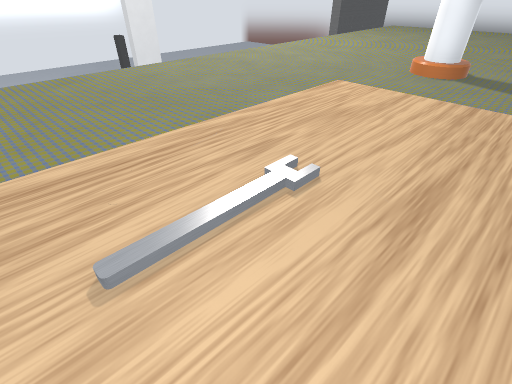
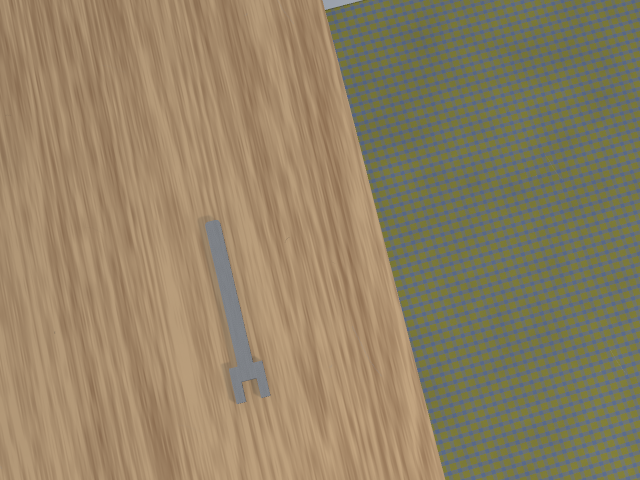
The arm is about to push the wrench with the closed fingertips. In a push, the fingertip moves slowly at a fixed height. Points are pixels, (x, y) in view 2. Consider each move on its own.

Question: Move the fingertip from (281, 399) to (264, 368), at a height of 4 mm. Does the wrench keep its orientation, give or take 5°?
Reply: Yes.

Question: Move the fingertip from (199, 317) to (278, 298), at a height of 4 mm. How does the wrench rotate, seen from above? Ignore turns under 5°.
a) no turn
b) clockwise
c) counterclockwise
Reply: b

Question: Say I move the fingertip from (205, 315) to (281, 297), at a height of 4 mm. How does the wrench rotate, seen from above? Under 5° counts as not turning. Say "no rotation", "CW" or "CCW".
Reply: CW
